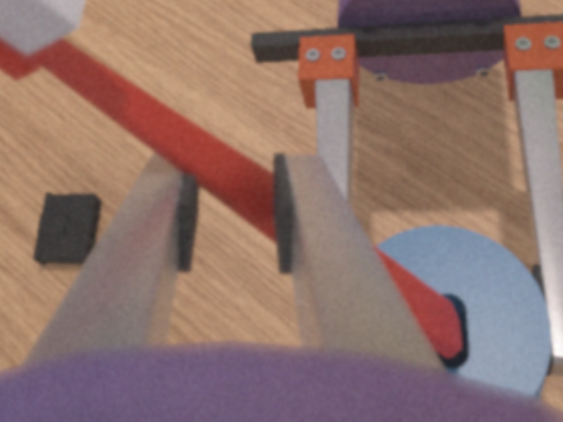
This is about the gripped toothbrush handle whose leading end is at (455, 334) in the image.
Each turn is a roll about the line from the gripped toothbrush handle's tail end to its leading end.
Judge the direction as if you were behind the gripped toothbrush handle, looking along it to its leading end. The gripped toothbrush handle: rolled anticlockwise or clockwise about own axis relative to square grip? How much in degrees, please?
clockwise, 3°
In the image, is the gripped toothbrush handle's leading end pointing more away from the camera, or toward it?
away
